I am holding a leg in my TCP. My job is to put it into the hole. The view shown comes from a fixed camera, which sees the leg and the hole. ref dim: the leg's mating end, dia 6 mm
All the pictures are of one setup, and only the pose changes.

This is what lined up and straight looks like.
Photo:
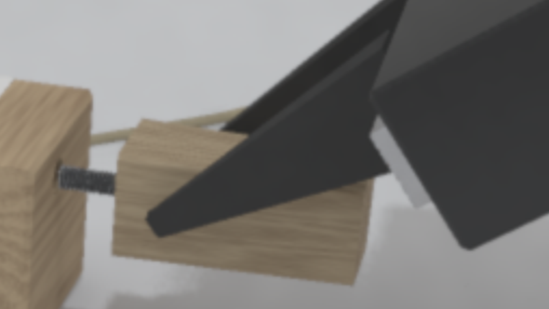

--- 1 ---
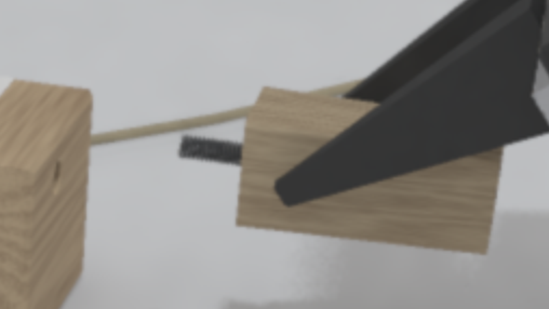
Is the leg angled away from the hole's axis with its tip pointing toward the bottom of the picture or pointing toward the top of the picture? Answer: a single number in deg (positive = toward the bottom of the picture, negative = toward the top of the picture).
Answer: 0

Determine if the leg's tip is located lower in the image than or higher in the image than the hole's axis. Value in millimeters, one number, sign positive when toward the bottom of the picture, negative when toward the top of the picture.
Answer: -11.0

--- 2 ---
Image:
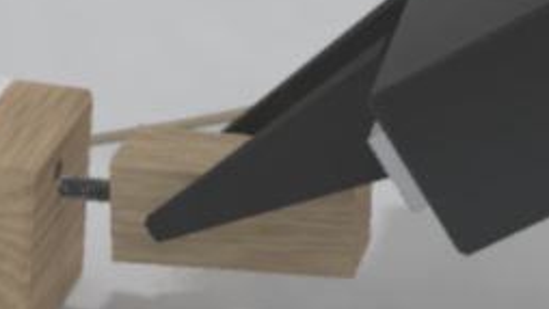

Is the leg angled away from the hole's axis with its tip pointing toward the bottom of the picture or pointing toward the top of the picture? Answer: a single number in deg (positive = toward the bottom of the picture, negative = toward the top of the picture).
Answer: 3

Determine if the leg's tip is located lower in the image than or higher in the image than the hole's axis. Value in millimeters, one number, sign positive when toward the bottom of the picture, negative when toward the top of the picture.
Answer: 2.3

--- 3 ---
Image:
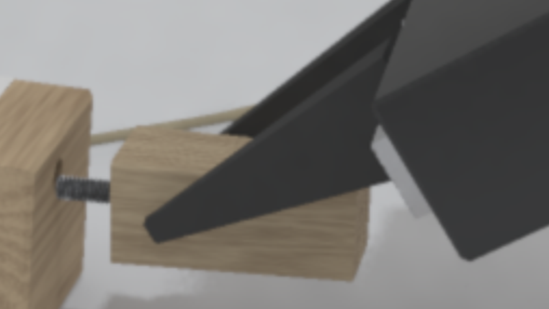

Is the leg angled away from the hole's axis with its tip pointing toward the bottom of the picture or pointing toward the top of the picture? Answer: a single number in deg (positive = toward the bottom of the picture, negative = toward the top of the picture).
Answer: 3

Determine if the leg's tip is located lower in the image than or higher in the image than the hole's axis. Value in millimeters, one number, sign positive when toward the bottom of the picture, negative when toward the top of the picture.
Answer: 2.5

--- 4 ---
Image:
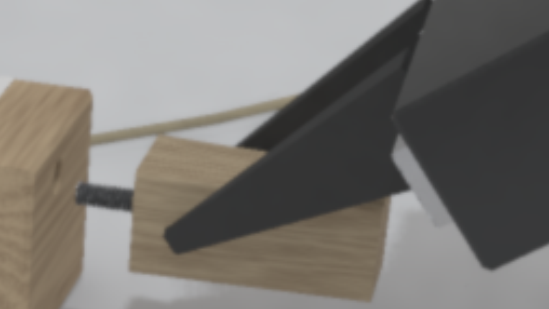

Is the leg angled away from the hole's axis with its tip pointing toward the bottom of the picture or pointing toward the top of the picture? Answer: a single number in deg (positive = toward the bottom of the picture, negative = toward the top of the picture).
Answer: 0

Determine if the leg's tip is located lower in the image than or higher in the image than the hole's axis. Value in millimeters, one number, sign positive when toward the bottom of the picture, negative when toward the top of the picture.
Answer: 3.2

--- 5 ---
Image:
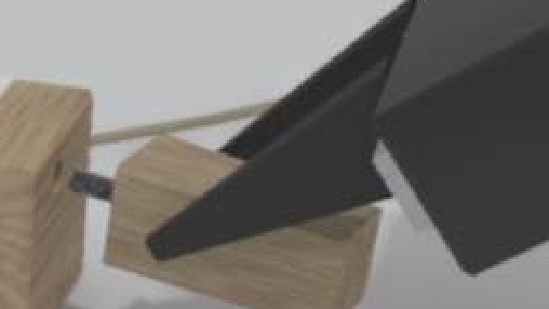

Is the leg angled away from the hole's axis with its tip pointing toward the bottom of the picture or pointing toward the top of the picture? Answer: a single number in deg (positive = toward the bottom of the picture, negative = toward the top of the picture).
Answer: -9

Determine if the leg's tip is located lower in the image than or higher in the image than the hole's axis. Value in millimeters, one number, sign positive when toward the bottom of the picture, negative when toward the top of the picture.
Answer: 0.0

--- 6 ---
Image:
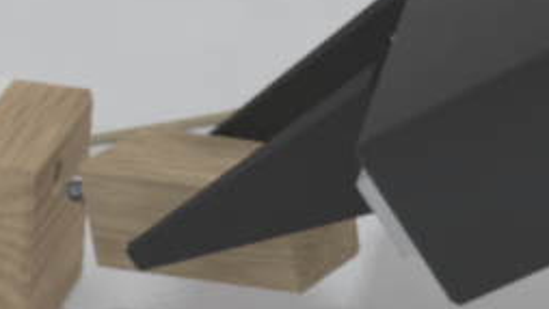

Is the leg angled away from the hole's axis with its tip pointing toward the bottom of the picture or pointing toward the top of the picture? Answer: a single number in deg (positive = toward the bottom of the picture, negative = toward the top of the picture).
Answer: 0

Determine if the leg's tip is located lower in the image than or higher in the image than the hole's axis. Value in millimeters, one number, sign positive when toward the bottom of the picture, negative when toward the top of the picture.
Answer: 2.4

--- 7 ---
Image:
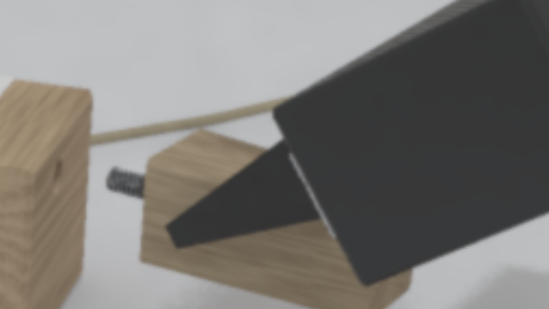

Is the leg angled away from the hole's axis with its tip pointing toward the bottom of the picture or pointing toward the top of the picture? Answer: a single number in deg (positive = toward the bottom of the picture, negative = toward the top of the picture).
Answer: -7

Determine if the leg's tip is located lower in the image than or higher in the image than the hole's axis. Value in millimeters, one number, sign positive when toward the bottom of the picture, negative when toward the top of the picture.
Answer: -1.4
